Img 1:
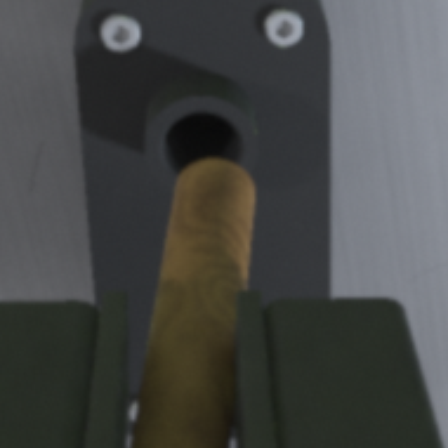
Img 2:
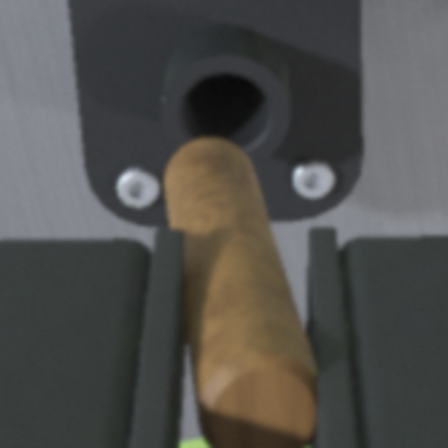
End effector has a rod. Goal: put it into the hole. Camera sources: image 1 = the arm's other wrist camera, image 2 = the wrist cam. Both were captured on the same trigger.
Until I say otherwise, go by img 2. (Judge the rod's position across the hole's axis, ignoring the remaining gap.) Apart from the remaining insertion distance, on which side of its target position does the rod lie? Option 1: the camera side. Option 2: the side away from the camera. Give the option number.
2
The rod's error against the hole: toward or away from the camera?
Away
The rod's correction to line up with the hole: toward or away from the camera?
Toward
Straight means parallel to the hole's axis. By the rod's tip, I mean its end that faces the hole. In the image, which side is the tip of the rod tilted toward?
Left
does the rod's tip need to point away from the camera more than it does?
no
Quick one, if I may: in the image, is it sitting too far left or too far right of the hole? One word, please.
left
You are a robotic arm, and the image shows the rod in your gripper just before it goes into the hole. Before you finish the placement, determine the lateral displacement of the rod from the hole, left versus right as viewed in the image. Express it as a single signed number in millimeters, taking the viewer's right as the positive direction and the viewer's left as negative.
-1.3 mm
